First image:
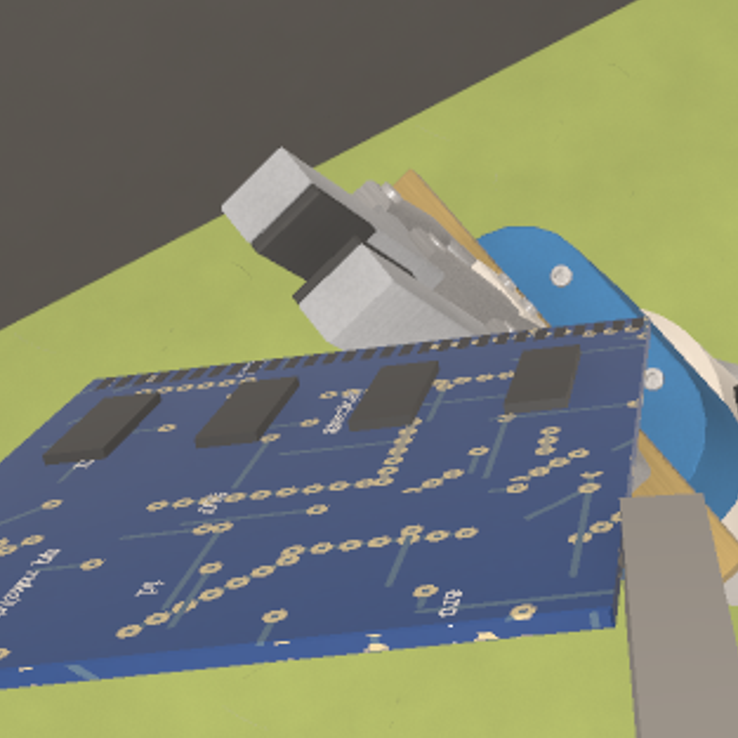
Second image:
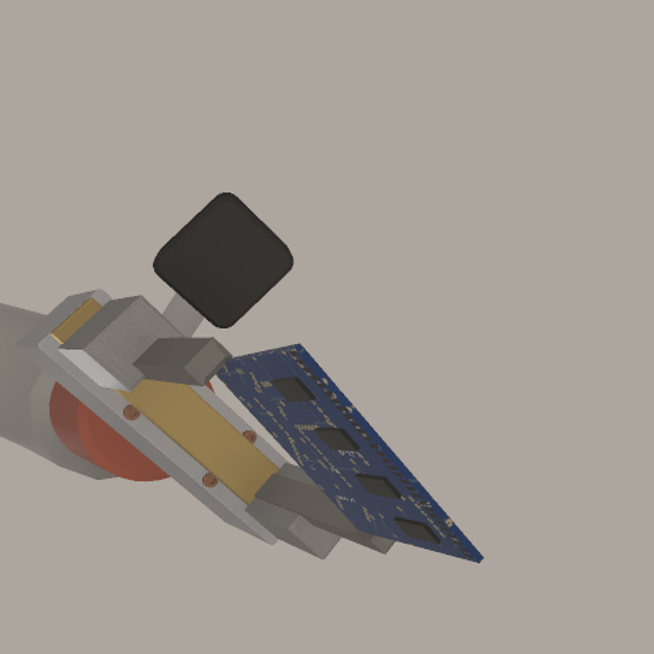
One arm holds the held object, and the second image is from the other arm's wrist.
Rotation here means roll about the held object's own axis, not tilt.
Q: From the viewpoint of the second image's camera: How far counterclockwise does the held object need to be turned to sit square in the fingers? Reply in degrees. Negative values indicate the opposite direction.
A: 5.4
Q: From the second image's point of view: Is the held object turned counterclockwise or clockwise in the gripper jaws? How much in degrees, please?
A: Clockwise, 5.4 degrees
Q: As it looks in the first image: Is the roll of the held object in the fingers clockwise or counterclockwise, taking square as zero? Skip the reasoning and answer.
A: Counterclockwise
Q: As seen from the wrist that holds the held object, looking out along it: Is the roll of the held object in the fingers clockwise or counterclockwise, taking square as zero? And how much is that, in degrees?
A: Counterclockwise, 5.4 degrees
